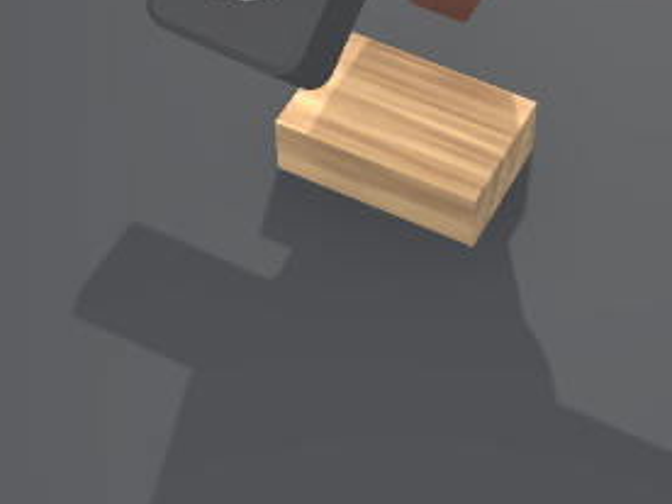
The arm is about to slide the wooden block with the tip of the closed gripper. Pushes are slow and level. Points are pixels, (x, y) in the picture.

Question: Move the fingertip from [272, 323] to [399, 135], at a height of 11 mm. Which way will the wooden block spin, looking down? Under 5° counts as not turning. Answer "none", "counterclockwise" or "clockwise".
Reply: none
